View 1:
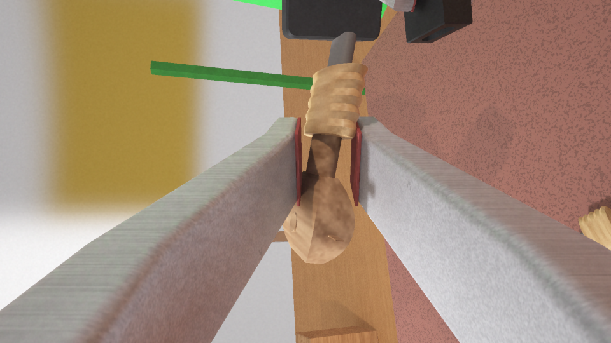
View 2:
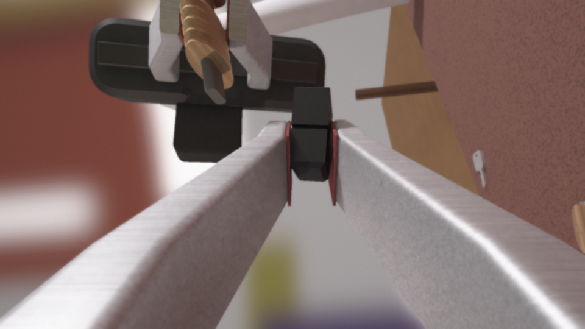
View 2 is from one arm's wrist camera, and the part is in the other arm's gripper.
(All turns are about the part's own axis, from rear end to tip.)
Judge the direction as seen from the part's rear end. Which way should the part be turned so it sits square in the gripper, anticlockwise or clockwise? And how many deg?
20° anticlockwise

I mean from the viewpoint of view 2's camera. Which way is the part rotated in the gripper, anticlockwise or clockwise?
Anticlockwise

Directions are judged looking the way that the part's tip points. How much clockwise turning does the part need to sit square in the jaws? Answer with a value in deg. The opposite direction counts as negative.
-20

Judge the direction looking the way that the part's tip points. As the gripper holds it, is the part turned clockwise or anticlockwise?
Clockwise
